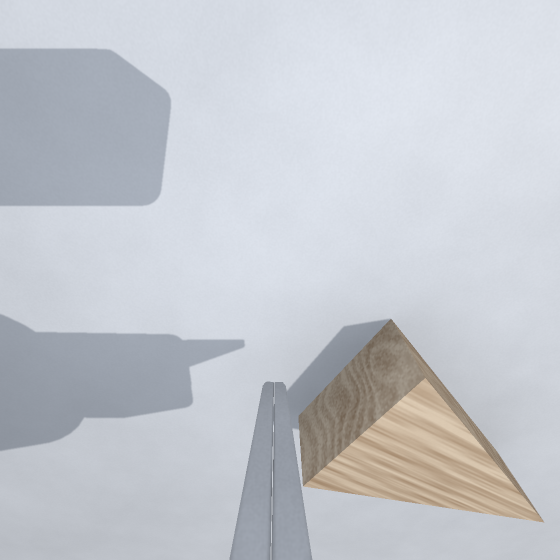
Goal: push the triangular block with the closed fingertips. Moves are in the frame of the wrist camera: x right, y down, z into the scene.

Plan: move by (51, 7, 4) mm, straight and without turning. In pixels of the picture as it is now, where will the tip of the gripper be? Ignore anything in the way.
(426, 401)

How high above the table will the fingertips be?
26 mm

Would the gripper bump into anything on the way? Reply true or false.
true

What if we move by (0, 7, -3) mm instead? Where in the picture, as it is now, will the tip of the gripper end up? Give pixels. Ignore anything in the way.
(274, 409)
